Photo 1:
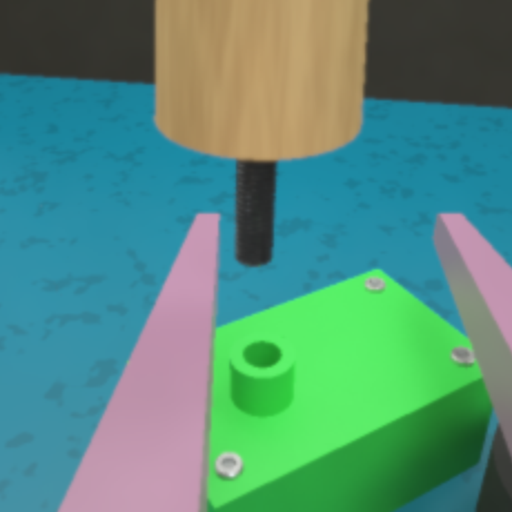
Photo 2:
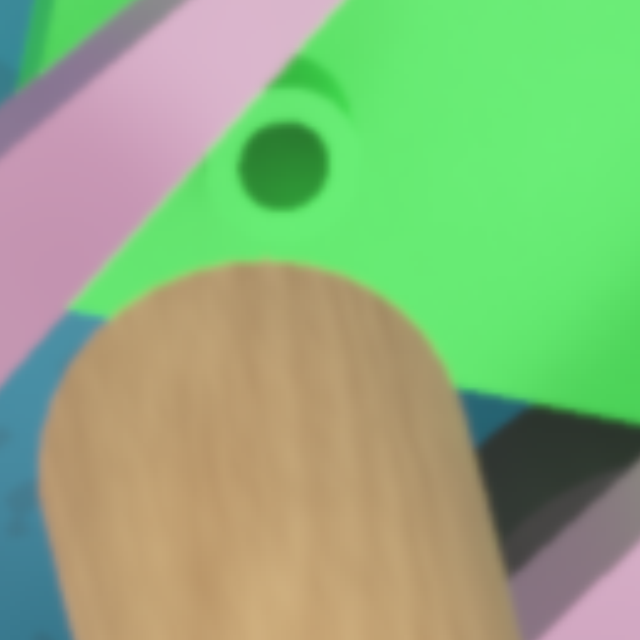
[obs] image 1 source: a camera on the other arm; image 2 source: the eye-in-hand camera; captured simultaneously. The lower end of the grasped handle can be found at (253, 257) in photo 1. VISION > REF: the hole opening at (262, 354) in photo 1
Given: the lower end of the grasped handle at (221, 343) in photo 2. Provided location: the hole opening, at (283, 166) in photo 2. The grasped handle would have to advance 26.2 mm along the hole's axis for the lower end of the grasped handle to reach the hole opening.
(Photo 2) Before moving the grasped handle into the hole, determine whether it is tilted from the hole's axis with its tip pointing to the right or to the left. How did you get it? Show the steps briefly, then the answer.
Tip at (221, 343)
30 mm back along its center line: (264, 514)
If it were straight, that would be at (246, 513)
The difference has a component of 17.5 px to the right
At about 16.09 px/mm, that's 17.5 / 16.09 = 1.1 mm
Its rear end leans asin(1.1 / 30) = 2° that way, so its tip points to the left
Answer: left
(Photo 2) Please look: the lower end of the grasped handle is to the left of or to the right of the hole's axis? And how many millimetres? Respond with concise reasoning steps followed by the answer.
Tip at (221, 343), hole at (283, 166)
Gap along the axis ≈ 26.2 mm
Pushed straight in, it lands at (203, 224)
Its miss has a component of 89.6 px to the left
Scale that way ≈ 13.11 px/mm
Offset = 89.6 / 13.11 = 6.8 mm
Answer: 6.8 mm left
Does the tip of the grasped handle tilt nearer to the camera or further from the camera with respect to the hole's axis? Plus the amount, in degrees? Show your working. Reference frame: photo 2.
If it were straight, the grasped handle would be seen about 20° from end-on
It's seen about 21° from end-on
Its rear end leans 21 - 20 = 1° further from the camera, so its tip points nearer to the camera
Answer: 1 degree nearer
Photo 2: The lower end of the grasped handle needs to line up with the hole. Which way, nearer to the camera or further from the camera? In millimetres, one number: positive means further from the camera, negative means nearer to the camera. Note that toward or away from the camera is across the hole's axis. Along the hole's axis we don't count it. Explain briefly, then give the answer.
Photo 2: tip at (221, 343), hole at (283, 166)
Photo 1: tip at (253, 257), hole at (262, 354)
Let g be the gap along the axis, d the offset away from photo 2's camera, and s the offset to the right in photo 2
s ≈ -6.8 mm
In photo 2 it looks 10.6 mm out along the axis: 0.3 g + 0.95 d + 0.04 s = 10.6
In photo 1 it looks 14.4 mm out along the axis: 0.74 g - 0.39 d + 0.55 s = 14.4
Solving: g = 26.2 mm, d = 3.2 mm
Answer: -3.2
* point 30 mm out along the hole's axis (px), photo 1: (262, 210)
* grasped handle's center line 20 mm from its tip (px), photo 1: (257, 134)
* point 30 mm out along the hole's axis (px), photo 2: (313, 300)
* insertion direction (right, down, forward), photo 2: [0.00, -0.54, 0.84]
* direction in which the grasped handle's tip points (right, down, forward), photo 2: [-0.04, -0.54, 0.84]
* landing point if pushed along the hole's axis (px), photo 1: (254, 383)
